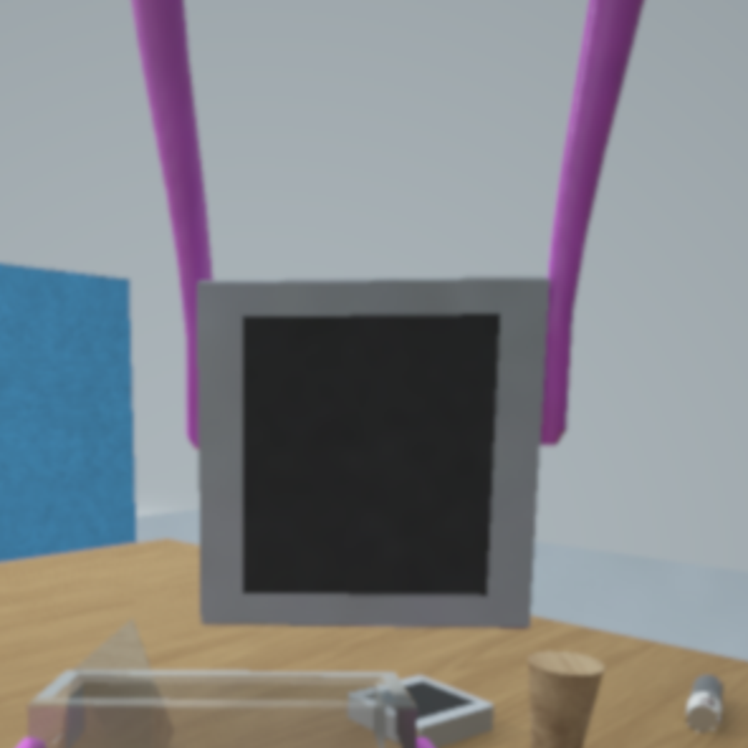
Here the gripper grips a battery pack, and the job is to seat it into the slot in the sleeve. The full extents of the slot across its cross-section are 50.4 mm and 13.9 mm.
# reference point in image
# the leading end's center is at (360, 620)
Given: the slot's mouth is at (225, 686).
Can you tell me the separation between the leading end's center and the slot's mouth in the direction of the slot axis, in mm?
11.4 mm
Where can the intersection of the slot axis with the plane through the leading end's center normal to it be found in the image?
(225, 617)
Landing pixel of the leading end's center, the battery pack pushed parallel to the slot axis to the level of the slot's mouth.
(358, 690)
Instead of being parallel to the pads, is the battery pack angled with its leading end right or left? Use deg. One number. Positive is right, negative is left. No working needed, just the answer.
0
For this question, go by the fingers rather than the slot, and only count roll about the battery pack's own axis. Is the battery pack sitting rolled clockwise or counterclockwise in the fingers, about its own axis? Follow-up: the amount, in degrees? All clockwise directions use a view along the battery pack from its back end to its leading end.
counterclockwise, 12°
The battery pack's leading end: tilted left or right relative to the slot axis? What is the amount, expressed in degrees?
0°
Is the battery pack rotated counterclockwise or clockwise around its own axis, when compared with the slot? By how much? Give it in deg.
clockwise, 2°
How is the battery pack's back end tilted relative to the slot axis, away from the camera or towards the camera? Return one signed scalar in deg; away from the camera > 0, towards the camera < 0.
0
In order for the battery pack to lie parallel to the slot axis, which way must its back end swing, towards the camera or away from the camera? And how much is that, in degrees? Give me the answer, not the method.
0°
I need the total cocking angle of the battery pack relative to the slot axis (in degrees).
0°
